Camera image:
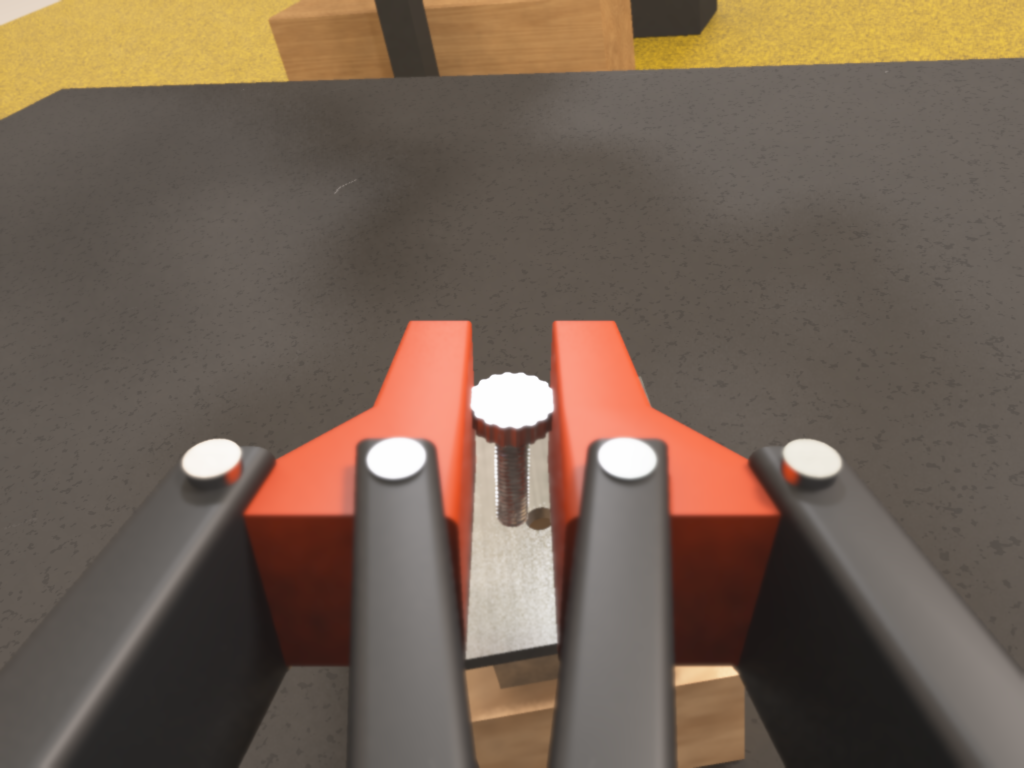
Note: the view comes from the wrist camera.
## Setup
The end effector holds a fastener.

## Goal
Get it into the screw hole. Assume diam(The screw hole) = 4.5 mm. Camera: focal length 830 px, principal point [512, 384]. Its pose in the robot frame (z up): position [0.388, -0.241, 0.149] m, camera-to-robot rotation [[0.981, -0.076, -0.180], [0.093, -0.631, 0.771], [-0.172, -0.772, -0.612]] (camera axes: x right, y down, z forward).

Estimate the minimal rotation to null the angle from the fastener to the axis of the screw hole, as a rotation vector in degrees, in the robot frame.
[2, -10, 0]
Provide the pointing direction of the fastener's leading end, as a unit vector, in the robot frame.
[-0.17, -0.03, -0.99]
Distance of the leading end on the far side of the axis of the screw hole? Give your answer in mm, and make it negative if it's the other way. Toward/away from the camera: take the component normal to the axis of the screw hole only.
-12.2
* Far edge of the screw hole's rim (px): [537, 507]
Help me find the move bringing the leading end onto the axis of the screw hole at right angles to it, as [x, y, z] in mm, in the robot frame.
[0.4, 12.7, 0.0]
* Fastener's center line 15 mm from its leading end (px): [512, 423]
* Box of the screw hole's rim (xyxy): [525, 507, 555, 530]
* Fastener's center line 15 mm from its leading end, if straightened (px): [489, 426]
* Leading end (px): [512, 516]
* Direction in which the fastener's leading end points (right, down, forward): [0.00, 0.79, 0.61]
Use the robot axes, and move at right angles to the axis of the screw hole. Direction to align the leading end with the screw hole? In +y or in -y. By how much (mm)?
+y, 12.7 mm
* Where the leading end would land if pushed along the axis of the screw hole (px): [531, 590]
